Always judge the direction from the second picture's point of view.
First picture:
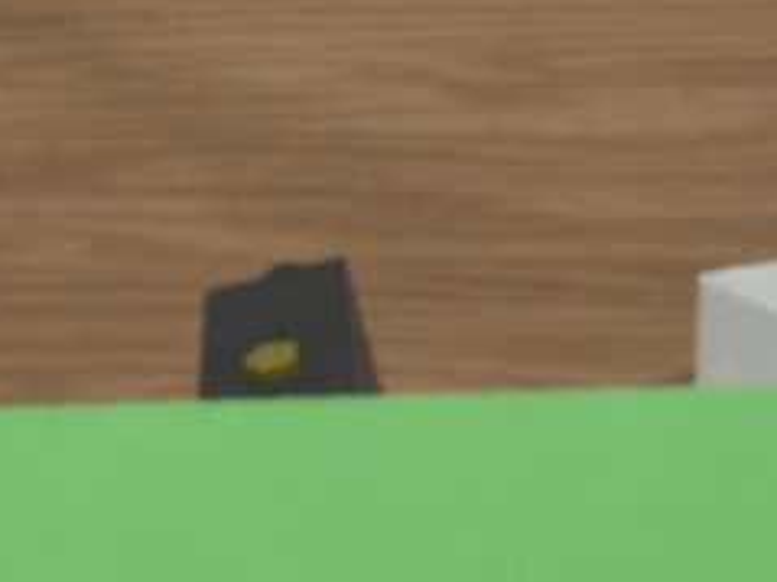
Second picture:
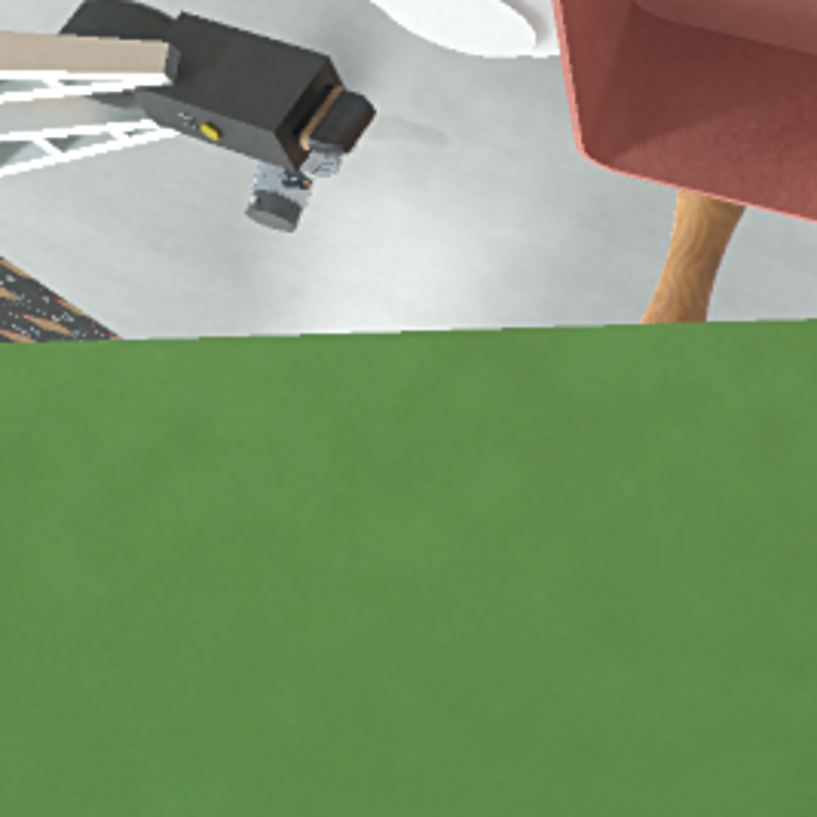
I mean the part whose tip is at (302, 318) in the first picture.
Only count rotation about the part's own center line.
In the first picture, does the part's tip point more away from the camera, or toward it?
away

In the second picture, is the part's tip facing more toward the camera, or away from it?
toward

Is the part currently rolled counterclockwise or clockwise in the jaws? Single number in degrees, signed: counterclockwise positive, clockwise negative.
-13.9

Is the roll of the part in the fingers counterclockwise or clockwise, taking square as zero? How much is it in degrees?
13.9° clockwise
